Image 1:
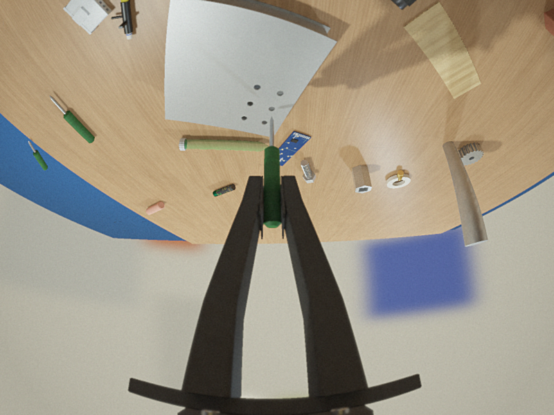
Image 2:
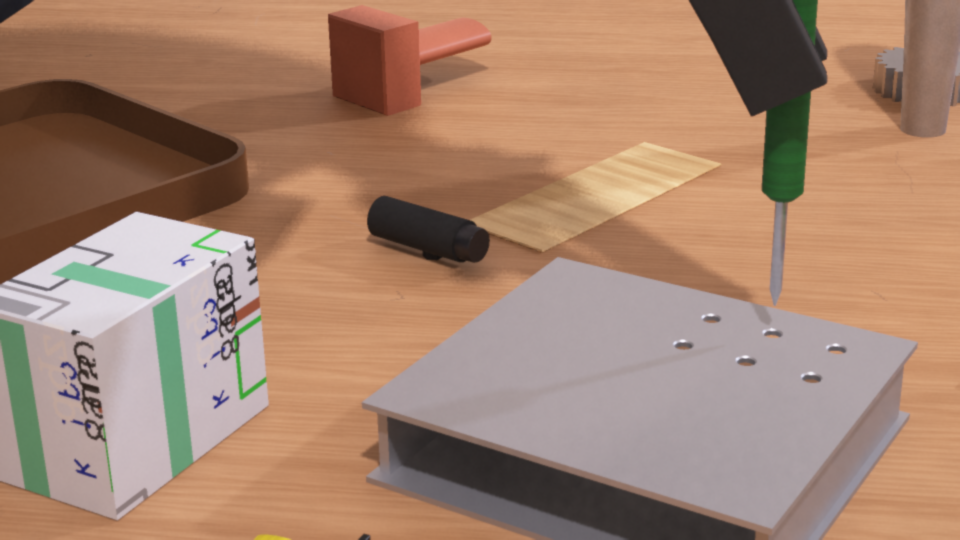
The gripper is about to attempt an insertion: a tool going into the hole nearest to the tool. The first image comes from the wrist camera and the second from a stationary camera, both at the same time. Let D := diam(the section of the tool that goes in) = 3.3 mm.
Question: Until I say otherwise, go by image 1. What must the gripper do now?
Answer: It's lined up and straight, so push it straight in.
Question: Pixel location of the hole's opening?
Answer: (271, 109)
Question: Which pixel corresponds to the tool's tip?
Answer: (271, 116)
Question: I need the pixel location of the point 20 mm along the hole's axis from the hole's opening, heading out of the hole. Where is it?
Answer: (271, 127)
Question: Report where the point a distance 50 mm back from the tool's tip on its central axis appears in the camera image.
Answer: (272, 172)
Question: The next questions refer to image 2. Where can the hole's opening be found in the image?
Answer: (772, 333)
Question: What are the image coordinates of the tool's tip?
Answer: (774, 305)
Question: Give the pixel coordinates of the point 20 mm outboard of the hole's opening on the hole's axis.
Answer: (777, 265)
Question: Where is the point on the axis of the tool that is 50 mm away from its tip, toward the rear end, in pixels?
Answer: (786, 127)
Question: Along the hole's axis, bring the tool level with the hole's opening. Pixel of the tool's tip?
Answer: (772, 333)
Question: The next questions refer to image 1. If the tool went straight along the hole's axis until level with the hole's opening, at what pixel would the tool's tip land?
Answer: (271, 109)
